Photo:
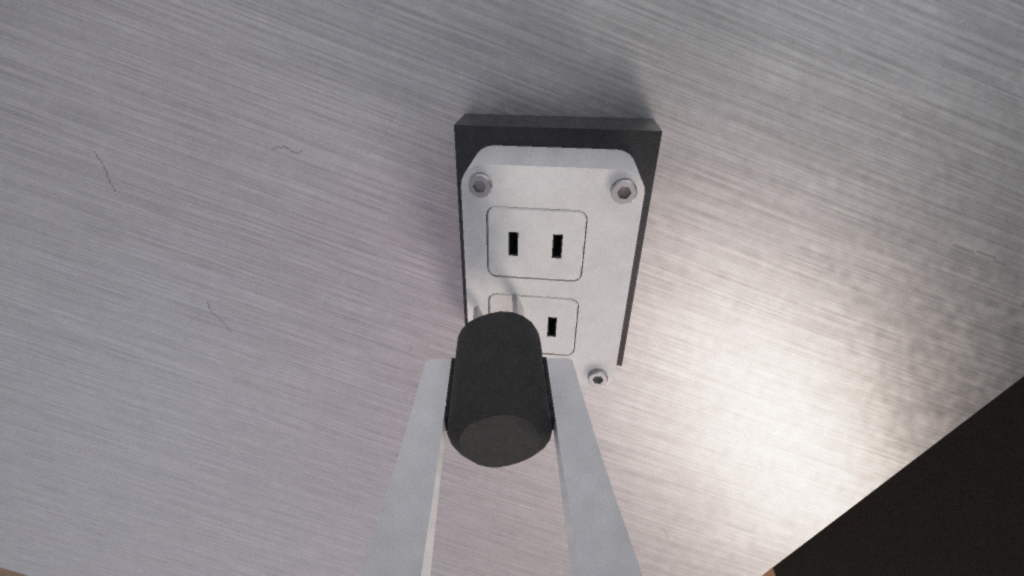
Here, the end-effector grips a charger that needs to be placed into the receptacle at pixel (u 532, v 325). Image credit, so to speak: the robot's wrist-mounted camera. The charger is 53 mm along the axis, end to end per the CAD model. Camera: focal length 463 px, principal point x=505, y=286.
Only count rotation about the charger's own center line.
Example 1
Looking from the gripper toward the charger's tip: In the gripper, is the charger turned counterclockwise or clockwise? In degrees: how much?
Counterclockwise, 21.6°

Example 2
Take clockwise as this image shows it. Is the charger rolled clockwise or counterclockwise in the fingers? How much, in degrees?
Counterclockwise, 21.6°
